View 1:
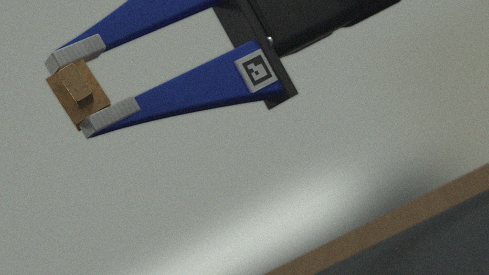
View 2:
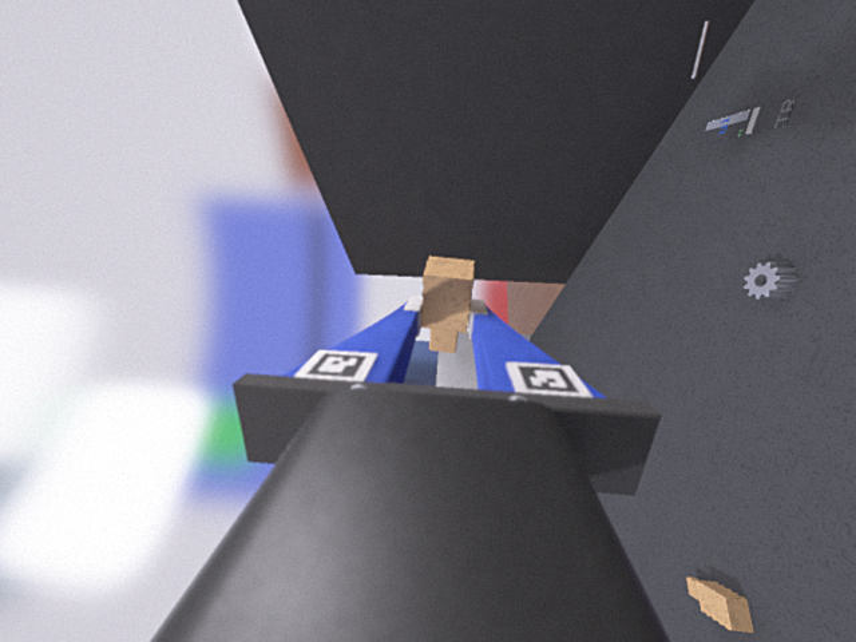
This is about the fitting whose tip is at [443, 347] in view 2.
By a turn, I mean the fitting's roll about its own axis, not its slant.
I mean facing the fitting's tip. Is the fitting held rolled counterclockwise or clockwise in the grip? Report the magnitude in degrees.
counterclockwise, 4 degrees
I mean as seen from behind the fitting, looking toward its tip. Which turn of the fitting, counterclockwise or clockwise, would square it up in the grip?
counterclockwise
